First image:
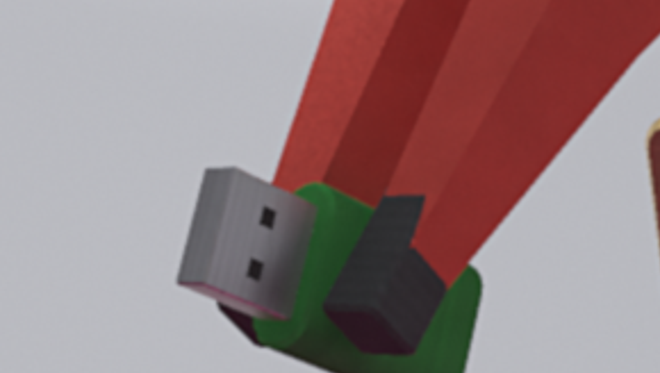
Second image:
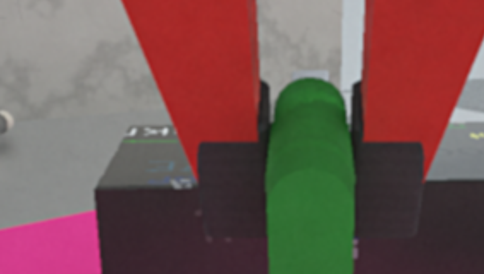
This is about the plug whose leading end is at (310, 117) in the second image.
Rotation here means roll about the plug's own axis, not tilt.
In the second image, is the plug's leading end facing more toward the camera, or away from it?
Away
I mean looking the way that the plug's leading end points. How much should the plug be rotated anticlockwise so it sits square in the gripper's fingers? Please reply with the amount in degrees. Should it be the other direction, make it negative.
-1
